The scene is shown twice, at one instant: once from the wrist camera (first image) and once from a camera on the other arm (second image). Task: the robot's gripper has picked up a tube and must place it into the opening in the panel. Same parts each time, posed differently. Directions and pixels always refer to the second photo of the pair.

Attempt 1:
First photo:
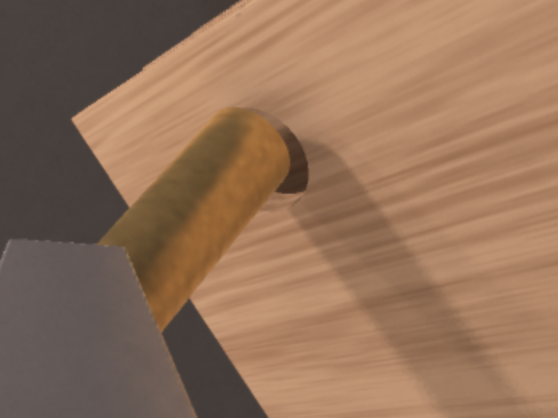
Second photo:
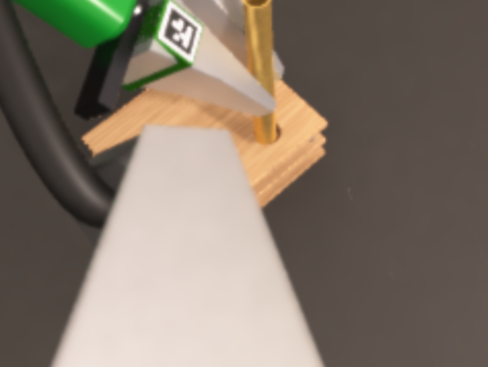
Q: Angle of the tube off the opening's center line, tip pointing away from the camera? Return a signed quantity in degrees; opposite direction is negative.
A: -10
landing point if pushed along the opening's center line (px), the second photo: (265, 140)
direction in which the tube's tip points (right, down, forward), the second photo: [0.03, 0.54, 0.84]

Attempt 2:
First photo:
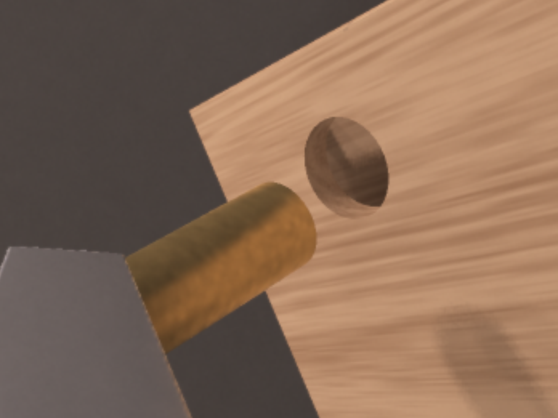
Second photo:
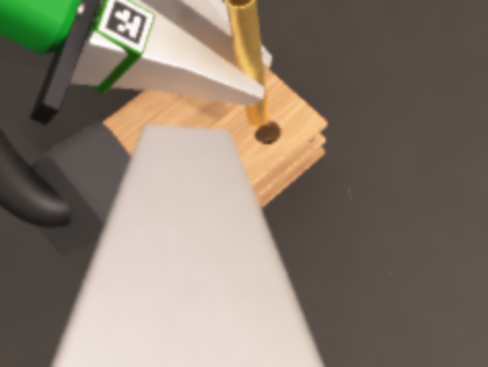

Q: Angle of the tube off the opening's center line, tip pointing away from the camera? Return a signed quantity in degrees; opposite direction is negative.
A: 0
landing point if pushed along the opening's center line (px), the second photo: (260, 133)
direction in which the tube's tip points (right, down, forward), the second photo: [0.05, 0.39, 0.92]
